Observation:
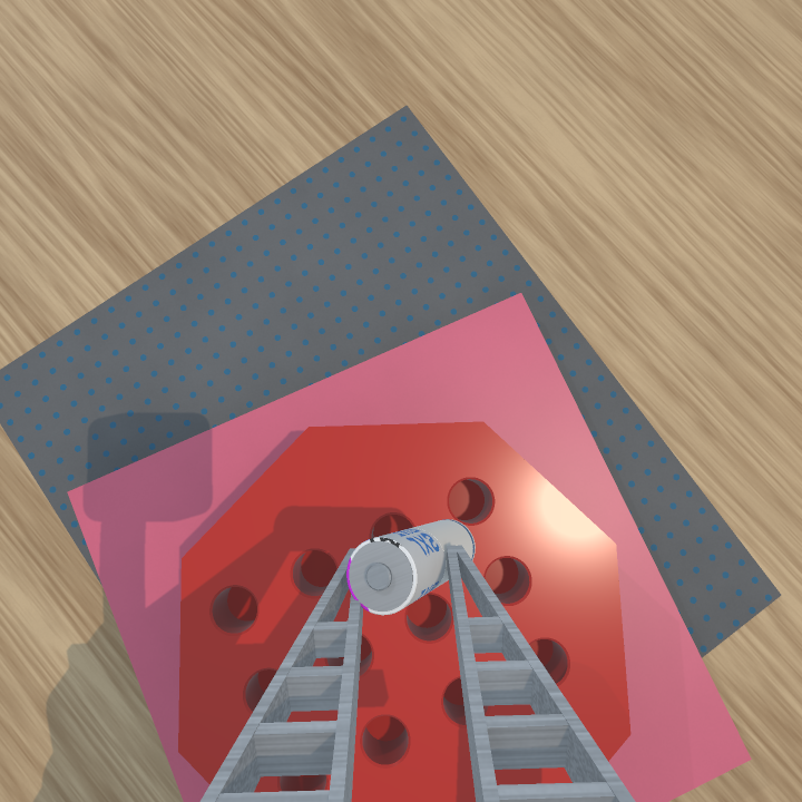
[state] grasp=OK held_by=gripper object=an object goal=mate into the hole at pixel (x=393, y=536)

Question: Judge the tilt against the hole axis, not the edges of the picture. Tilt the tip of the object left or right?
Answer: Left
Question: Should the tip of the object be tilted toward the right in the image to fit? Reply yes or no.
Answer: no
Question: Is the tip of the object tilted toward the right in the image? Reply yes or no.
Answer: yes
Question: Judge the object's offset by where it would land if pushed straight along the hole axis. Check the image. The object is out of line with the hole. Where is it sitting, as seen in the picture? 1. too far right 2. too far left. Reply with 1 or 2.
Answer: 1
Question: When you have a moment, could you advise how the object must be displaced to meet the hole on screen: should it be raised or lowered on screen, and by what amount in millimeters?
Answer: Lowered, 1 mm
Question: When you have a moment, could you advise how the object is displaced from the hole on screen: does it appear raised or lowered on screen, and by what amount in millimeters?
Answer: Raised, 1 mm
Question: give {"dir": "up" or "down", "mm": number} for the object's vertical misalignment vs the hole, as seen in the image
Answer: {"dir": "up", "mm": 1}
